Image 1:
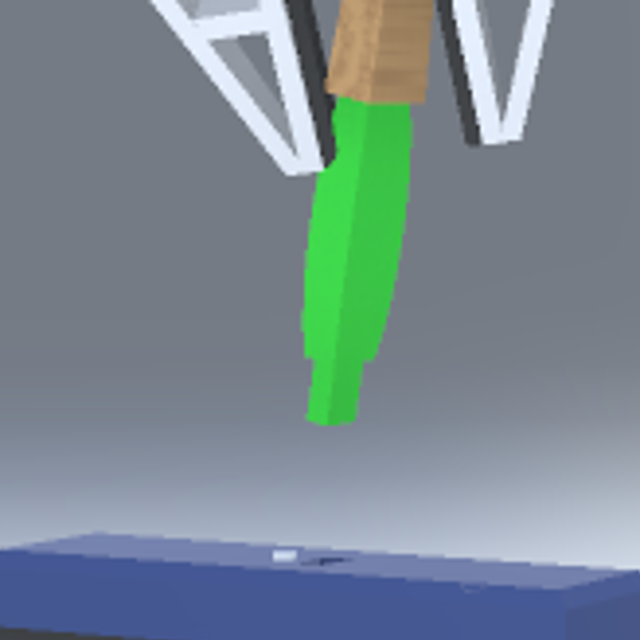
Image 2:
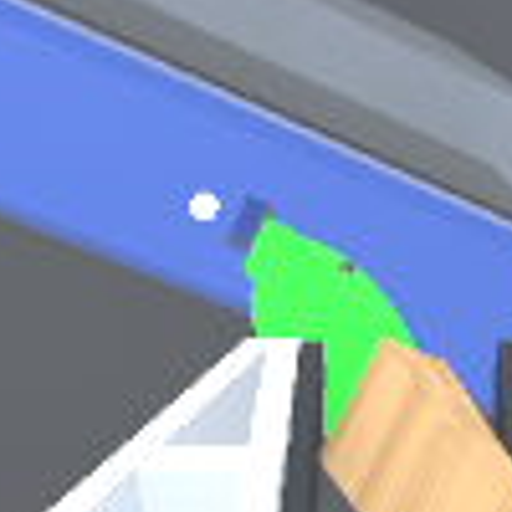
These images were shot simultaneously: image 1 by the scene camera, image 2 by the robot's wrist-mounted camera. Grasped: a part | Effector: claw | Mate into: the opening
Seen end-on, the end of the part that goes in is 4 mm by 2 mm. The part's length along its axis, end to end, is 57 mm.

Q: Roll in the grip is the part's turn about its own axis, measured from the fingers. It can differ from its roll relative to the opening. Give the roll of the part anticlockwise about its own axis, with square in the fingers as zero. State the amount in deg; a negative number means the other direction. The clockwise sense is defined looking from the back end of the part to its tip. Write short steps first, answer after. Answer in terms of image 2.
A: Across its tip, its midline runs from [254, 269] to [278, 221]
Square in the fingers, that would run from [267, 271] to [265, 219]
So it's rolled about 29° clockwise
Final answer: -29
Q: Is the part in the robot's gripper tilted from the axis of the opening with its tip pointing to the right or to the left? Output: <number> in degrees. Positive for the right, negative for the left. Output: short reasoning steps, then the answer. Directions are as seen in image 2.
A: Tip at [266, 245]
30 mm back along its center line: [404, 442]
If it were straight, that would be at [303, 398]
The difference has a component of 102.1 px to the right
At about 18.98 px/mm, that's 102.1 / 18.98 = 5.4 mm
Its back end leans asin(5.4 / 30) = 10° that way, so its tip points to the left
Final answer: -10
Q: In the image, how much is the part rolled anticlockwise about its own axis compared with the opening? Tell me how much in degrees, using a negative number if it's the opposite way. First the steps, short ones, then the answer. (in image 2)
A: Across its tip, its midline runs from [254, 269] to [278, 221]
Matched to the opening, that would run from [254, 270] to [278, 221]
So it's rolled about 1° clockwise
Final answer: -1
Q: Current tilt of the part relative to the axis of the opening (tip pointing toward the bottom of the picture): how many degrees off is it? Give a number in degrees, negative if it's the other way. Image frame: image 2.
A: -6
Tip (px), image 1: [330, 421]
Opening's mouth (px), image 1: [326, 561]
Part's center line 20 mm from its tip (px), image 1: [364, 174]
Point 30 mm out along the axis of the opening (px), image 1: [313, 184]
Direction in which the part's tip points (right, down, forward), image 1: [-0.19, 0.93, 0.32]
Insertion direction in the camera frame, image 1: [-0.01, 0.97, 0.23]
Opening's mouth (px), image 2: [250, 225]
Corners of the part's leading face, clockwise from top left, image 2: [266, 216], [290, 225], [266, 274], [242, 265]
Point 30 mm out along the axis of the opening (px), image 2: [277, 350]
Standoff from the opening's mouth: 11.2 mm
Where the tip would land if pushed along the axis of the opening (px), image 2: [257, 208]
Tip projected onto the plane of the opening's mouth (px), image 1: [335, 559]
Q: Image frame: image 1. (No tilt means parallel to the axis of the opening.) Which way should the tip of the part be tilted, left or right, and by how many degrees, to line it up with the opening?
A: Right, 9 degrees
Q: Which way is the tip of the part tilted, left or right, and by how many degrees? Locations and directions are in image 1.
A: Left, 9 degrees
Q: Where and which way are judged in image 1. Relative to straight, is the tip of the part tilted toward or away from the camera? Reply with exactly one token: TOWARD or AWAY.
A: AWAY
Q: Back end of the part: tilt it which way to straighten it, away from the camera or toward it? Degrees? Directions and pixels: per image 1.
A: Away from the camera, 7°
